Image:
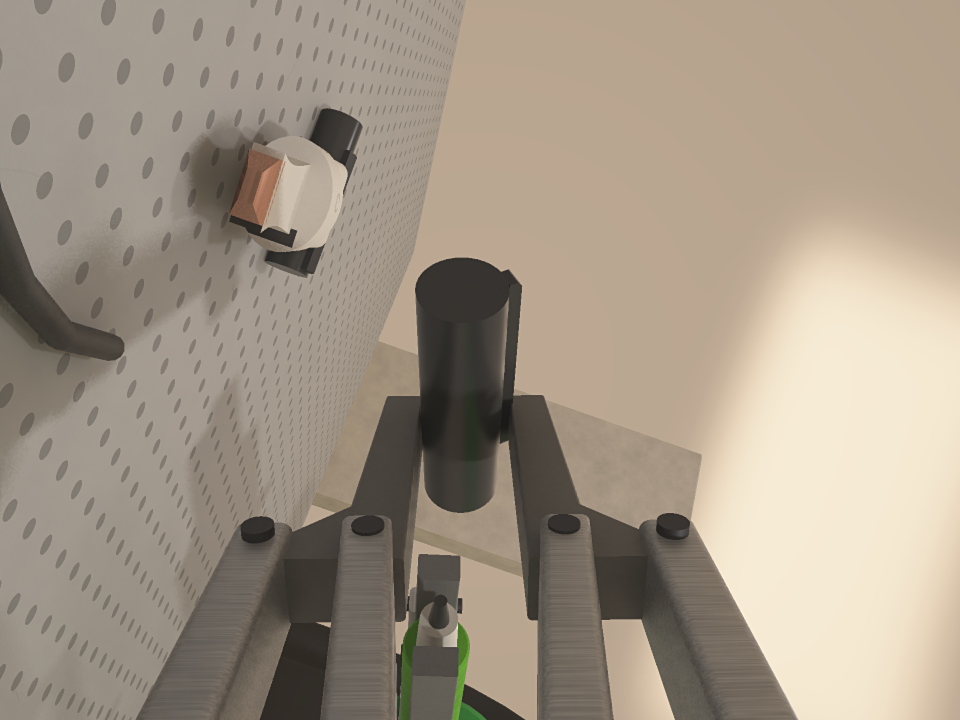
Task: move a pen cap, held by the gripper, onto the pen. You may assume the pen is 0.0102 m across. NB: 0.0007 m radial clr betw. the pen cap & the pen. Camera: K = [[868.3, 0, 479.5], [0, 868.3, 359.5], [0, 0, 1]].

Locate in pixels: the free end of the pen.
(440, 600)
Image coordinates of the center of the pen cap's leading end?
(460, 482)
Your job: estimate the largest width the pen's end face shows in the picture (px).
13 px
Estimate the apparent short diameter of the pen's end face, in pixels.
12 px
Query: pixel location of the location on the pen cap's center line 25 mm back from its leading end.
(461, 407)
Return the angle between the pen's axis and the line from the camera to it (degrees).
27°
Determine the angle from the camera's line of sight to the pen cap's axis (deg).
33°
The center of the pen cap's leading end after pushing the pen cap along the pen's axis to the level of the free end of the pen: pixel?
(451, 563)
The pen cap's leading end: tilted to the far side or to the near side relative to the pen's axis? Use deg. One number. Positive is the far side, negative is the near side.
1
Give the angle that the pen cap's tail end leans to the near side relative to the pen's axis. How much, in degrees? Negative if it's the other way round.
1
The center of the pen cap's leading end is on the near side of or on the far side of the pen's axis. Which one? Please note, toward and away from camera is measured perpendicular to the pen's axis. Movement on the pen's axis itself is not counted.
far side
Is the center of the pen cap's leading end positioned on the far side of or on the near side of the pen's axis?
far side
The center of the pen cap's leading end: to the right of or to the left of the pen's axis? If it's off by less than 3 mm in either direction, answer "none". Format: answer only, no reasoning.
none
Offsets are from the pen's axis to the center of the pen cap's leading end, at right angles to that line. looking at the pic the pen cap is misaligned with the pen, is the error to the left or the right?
to the right
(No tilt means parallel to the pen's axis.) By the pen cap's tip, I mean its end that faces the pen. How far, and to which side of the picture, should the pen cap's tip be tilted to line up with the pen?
3° to the left
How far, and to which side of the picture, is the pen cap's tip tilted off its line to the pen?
3° to the right
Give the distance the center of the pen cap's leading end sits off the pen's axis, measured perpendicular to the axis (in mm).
9.9 mm
